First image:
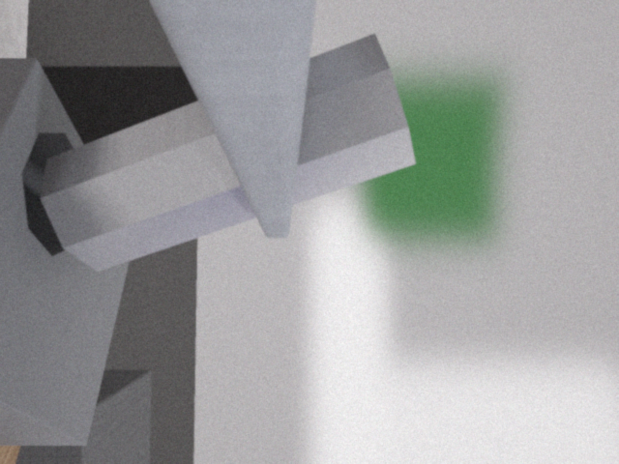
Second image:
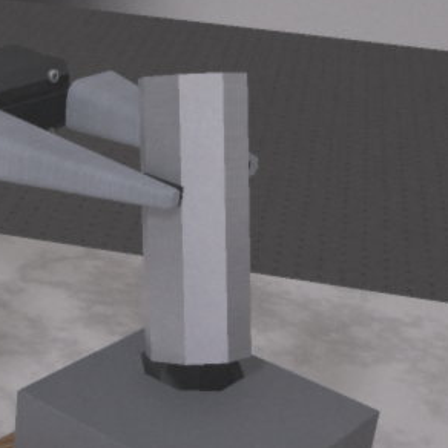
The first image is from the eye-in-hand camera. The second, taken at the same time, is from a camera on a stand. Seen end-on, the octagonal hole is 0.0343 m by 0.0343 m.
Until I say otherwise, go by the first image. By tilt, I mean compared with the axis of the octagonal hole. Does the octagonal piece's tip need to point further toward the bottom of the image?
No
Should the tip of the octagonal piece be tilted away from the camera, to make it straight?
No
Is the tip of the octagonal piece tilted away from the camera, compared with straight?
Yes
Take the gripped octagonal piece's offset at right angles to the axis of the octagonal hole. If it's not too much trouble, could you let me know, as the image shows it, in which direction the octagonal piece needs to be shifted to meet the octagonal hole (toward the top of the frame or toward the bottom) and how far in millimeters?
Toward the top of the frame, 5.5 mm
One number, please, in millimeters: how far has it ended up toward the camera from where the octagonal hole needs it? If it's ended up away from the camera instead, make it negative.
-1.1 mm
